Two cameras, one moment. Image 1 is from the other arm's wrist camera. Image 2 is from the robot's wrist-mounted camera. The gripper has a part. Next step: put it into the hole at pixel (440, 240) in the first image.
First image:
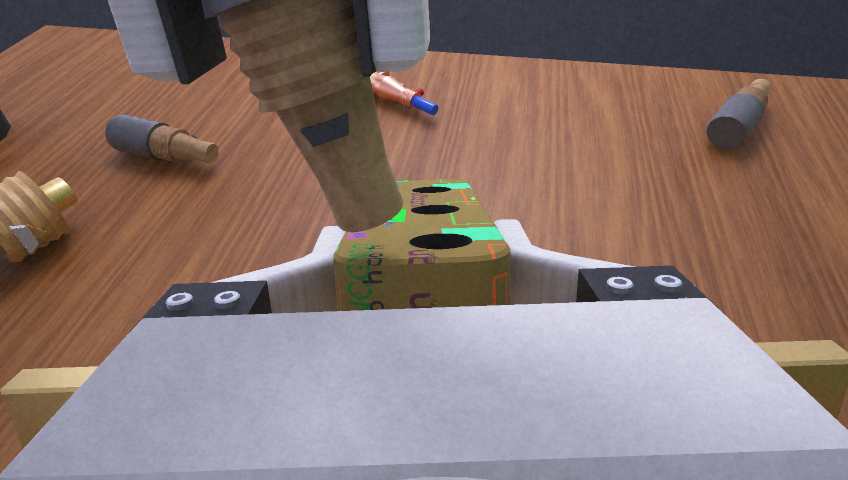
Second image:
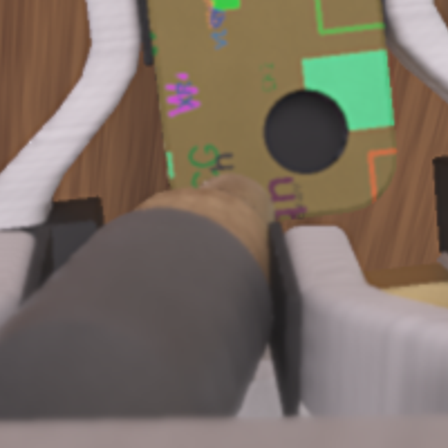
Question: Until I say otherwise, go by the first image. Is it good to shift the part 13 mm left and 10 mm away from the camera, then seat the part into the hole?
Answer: Not yet. That move goes the wrong way. Tilt the part's back end 16 degrees right and 13 degrees away from the camera, pivoting on its leading end. Move the part 13 mm right and 10 mm away from the camera. Then guide it straight in.
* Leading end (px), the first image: [371, 214]
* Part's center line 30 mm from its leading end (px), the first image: [303, 43]
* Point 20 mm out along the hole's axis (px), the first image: [437, 138]
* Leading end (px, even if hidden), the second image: [232, 215]
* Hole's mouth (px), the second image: [306, 131]
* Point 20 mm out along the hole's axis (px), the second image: [325, 125]
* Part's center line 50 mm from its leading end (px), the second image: [139, 351]
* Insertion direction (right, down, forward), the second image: [0.01, -0.05, 1.00]
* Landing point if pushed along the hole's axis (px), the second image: [229, 213]
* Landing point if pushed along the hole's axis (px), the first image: [373, 258]
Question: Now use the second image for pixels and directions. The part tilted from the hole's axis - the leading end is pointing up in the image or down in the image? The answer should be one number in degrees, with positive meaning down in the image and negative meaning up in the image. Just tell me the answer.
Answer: -14
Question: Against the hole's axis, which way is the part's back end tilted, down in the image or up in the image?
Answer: Down
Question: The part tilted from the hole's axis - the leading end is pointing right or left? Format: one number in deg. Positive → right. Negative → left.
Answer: 14
